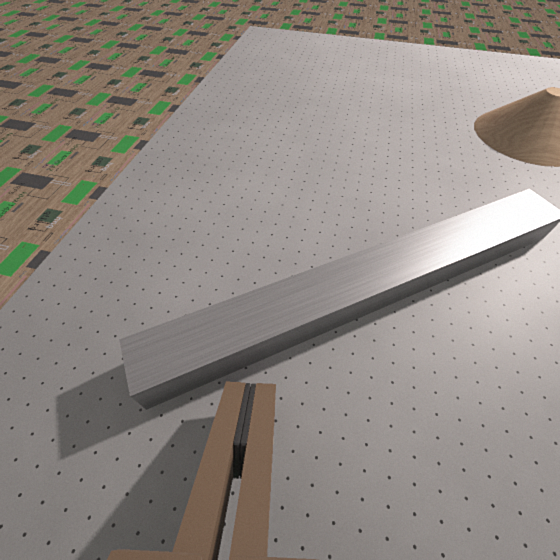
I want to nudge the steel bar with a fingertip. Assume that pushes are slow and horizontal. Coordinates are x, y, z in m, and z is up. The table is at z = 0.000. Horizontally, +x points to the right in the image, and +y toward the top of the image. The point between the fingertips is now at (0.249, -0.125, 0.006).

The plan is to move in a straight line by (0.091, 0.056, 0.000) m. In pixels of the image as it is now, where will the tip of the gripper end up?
(447, 279)

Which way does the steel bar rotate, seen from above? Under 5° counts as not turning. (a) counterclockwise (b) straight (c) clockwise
b

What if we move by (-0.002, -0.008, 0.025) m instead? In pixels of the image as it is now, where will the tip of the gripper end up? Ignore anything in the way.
(237, 399)

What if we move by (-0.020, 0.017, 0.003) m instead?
(203, 350)

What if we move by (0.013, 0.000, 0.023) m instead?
(286, 376)

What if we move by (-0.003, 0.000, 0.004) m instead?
(241, 394)

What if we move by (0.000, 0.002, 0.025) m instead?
(246, 367)
